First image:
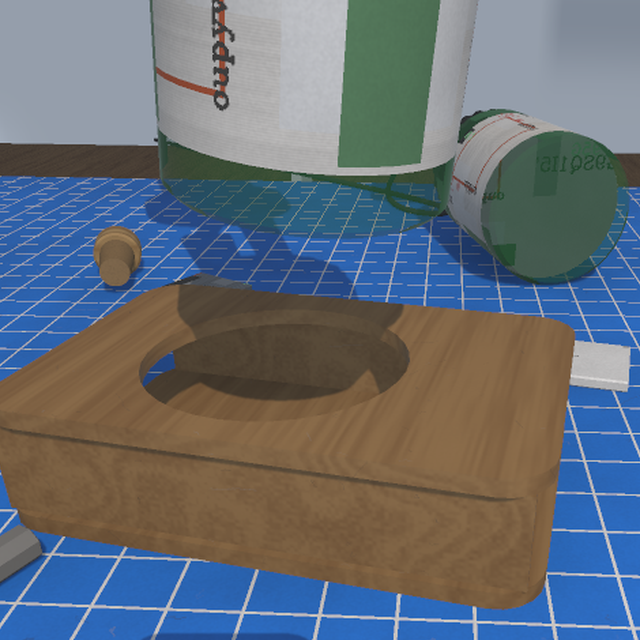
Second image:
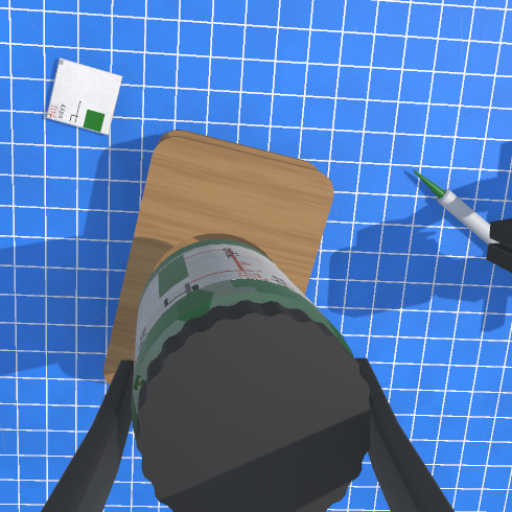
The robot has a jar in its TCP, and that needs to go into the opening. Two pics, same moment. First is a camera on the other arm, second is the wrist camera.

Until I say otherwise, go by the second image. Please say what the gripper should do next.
Tilt the jar's rear end 5° left and 6° away from the camera, pivoting on its leading end. Move the jar 10 mm away from the camera. Then slide it straight in.
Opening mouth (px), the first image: [277, 357]
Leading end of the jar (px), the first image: [308, 190]
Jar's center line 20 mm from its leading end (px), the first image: [312, 99]
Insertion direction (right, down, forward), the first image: [-0.01, 0.88, 0.47]
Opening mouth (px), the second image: [215, 300]
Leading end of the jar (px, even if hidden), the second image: [216, 315]
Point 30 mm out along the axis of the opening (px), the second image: [217, 325]
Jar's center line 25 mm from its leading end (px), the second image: [223, 334]
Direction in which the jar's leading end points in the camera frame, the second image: [-0.13, -0.12, 0.98]
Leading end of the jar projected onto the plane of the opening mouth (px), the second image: [213, 280]
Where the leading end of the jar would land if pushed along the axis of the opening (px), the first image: [317, 355]
